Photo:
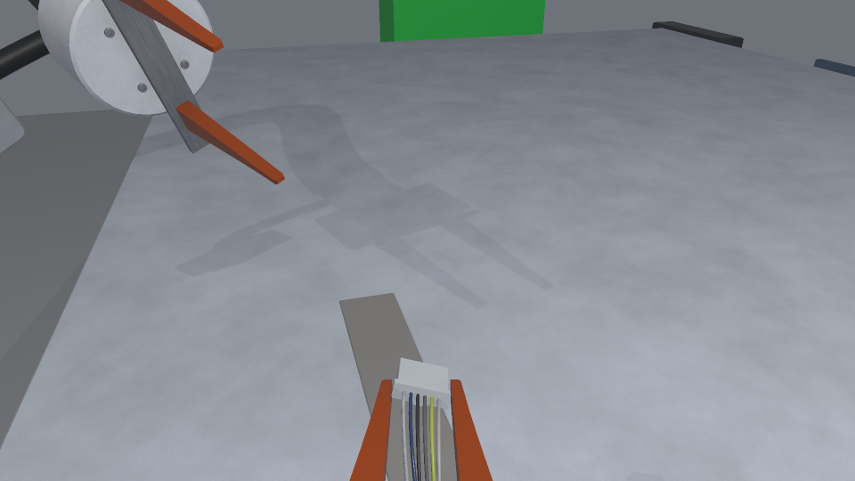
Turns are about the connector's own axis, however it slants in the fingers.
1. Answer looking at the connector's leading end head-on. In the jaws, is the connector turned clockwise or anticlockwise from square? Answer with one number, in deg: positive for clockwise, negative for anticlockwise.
-13
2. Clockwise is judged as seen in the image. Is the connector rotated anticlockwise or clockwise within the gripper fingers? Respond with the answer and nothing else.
Clockwise
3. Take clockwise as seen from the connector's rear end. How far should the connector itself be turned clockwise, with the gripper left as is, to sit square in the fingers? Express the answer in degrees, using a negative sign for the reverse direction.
-13
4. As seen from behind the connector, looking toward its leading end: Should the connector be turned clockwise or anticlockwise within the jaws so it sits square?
Anticlockwise
